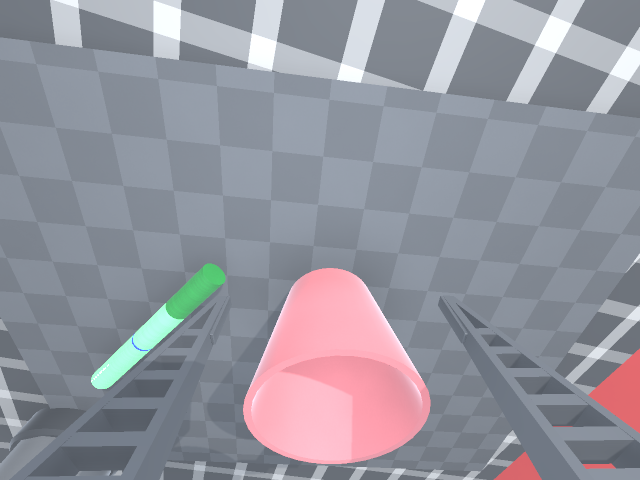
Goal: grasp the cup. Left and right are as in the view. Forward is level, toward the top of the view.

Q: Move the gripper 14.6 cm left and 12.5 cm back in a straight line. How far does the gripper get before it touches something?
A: About 2.2 cm
